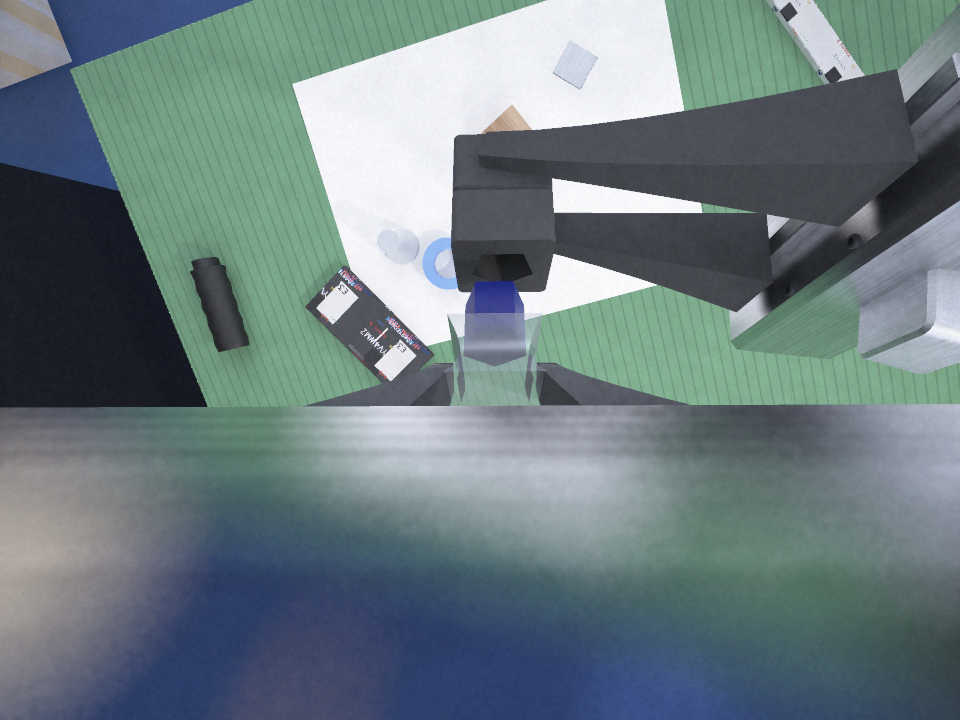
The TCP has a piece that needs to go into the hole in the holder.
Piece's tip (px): (494, 296)
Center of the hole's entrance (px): (502, 269)
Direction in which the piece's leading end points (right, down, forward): [0.01, -0.88, 0.48]
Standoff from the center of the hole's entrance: 13 mm
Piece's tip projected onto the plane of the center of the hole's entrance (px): (494, 266)
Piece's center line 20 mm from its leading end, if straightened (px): (494, 347)

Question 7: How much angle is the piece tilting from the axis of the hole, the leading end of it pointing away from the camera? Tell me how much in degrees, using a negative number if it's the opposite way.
+10

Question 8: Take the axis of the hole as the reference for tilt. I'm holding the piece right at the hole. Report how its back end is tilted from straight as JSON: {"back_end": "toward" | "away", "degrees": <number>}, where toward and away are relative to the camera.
{"back_end": "toward", "degrees": 10}

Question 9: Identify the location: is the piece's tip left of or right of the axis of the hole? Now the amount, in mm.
3 mm left

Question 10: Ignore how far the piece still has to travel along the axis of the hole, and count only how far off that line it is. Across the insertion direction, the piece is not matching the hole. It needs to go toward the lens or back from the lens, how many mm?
Back from the lens, 2 mm.

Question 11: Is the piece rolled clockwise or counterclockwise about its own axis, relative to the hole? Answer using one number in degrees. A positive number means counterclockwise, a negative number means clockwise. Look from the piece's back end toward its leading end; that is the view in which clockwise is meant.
0
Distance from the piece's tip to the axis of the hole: 4 mm
